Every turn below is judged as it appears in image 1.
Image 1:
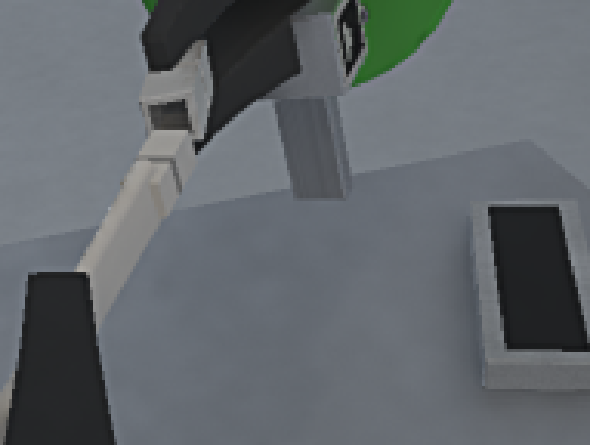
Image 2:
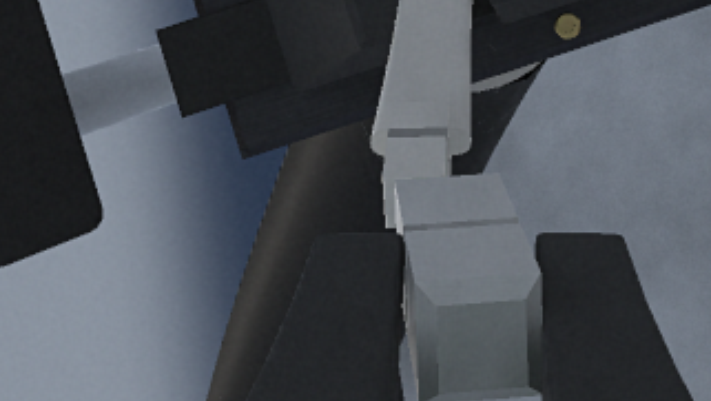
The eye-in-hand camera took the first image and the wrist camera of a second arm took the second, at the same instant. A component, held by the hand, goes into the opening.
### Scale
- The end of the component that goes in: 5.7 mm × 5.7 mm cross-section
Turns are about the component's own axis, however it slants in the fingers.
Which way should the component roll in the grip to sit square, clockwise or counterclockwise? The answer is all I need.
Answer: clockwise
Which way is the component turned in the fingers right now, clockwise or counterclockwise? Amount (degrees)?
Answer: counterclockwise, 15°
